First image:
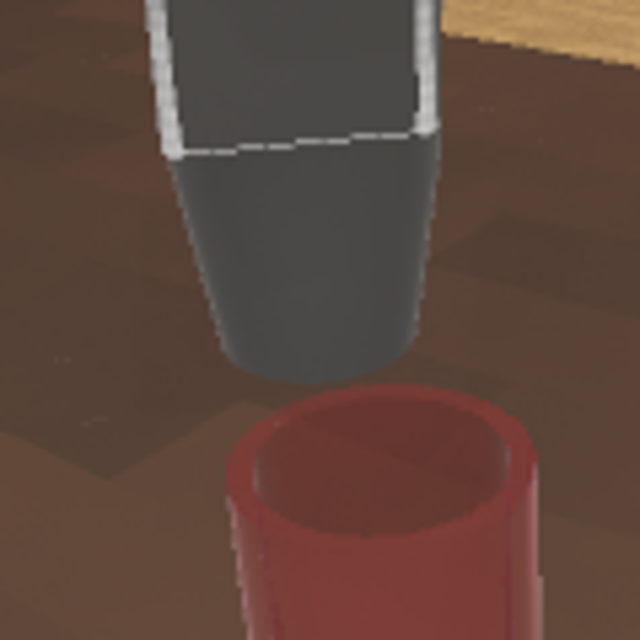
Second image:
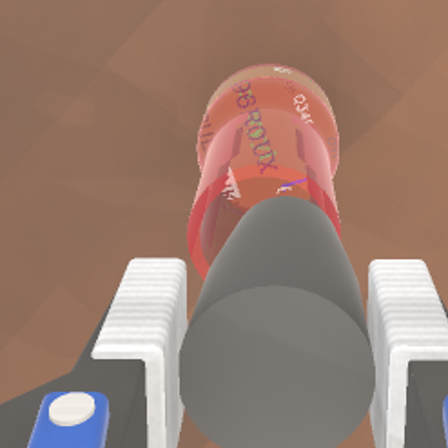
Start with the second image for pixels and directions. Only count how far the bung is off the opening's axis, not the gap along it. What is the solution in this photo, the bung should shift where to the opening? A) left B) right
A

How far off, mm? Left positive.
-4.3 mm

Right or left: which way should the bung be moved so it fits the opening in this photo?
left

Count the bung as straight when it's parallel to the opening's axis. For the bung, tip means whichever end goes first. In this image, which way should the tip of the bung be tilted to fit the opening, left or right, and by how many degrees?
Left, 2 degrees

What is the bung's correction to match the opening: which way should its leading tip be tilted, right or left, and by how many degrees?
Left, 2 degrees

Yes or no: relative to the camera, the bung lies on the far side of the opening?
No
